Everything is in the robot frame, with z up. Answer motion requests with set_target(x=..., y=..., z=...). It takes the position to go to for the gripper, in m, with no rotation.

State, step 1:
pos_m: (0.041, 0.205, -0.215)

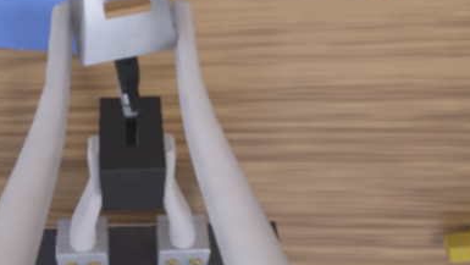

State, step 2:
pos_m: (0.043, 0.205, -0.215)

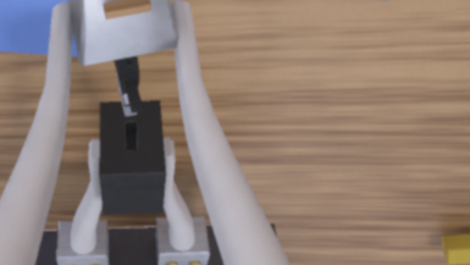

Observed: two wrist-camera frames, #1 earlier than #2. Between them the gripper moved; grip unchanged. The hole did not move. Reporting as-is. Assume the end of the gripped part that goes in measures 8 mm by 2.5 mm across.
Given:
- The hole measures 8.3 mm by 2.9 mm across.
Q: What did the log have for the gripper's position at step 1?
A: (0.041, 0.205, -0.215)

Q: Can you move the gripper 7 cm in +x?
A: set_target(x=0.113, y=0.205, z=-0.215)
